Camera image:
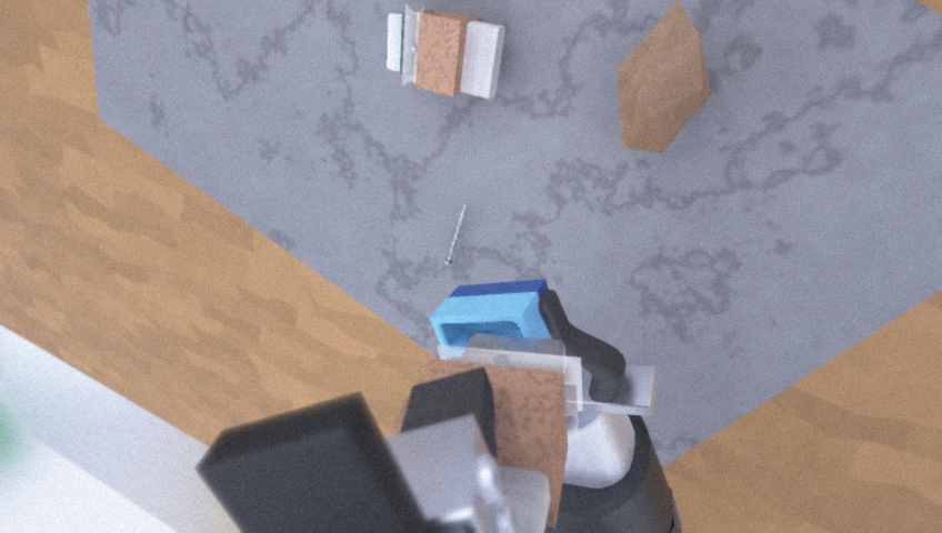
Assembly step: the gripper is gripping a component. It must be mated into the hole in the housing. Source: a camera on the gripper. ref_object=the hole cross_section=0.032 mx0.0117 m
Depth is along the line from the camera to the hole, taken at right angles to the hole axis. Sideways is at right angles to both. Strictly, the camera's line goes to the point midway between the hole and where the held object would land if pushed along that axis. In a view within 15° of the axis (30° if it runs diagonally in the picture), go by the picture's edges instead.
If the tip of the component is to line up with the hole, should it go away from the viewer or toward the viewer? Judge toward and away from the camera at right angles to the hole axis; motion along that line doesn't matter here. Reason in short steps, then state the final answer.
Tip at (518, 349), hole at (480, 337)
Gap along the axis ≈ 4.1 mm
Pushed straight in, it lands at (522, 341)
Its miss has a component of 20.7 px toward the viewer
Scale that way ≈ 2.07 px/mm
Offset = 20.7 / 2.07 = 10.0 mm
Final answer: away
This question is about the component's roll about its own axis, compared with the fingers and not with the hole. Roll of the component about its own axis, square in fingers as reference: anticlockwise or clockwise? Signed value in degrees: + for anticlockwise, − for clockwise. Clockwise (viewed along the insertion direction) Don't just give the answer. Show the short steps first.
Across its tip, its midline runs from (475, 345) to (563, 353)
Square in the fingers, that would run from (477, 352) to (562, 345)
So it's rolled about 12° clockwise
Final answer: -12
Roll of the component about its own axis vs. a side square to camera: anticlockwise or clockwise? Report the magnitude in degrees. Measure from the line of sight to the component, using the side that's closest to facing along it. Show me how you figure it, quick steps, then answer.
Across its tip, its midline runs from (475, 345) to (563, 353)
Square to the camera, that would run from (476, 333) to (561, 365)
So it's rolled about 20° anticlockwise
Final answer: anticlockwise, 20 deg
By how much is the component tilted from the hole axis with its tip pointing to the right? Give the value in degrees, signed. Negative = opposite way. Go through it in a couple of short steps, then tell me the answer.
Tip at (518, 349)
20 mm back along its center line: (503, 392)
If it were straight, that would be at (493, 390)
The difference has a component of 9.2 px to the right
At about 3.48 px/mm, that's 9.2 / 3.48 = 2.6 mm
Its back end leans asin(2.6 / 20) = 7° that way, so its tip points to the left
Final answer: -7
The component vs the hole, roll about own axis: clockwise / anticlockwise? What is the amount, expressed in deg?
clockwise, 12 deg
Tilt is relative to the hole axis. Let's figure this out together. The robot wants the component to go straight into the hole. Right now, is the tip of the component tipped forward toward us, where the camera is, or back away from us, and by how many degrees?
Back away from us, 4 degrees.
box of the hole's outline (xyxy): [438, 322, 526, 352]
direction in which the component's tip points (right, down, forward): [0.30, -0.48, 0.82]
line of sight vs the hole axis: 46 deg
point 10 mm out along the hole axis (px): (467, 355)
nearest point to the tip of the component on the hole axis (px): (475, 344)
